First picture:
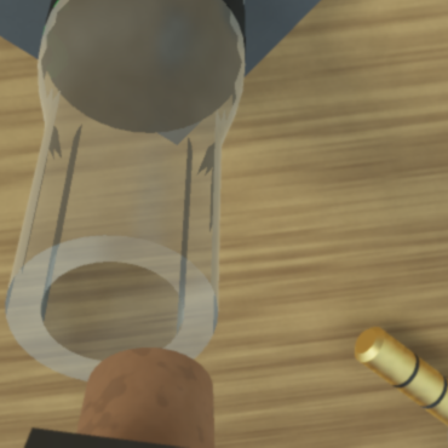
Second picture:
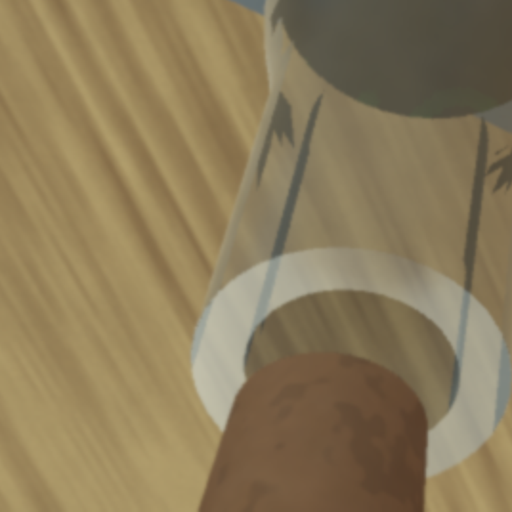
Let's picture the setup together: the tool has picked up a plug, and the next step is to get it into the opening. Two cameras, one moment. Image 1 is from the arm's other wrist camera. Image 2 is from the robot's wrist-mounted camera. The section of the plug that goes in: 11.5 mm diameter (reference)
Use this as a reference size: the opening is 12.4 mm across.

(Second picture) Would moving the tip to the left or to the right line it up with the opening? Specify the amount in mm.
0.6 mm right
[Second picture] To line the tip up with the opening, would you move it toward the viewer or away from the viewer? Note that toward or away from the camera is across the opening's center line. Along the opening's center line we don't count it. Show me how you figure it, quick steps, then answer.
The second picture: tip at (329, 425), opening at (352, 372)
The first picture: tip at (150, 390), opening at (112, 313)
Let g be the gap along the axis, d the offset away from the second picture's camera, and s the offset to the right in the second picture
s ≈ -0.6 mm
In the second picture it looks 2.8 mm out along the axis: 0.69 g + 0.72 d = 2.8
In the first picture it looks 3.8 mm across the axis (right is positive): -0.97 d - 0.22 s = 3.8
Solving: g = 8.0 mm, d = -3.8 mm
Answer: away
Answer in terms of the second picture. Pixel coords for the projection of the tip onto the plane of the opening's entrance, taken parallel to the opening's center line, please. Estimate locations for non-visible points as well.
(350, 322)
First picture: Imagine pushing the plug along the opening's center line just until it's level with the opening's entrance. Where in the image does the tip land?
(156, 318)
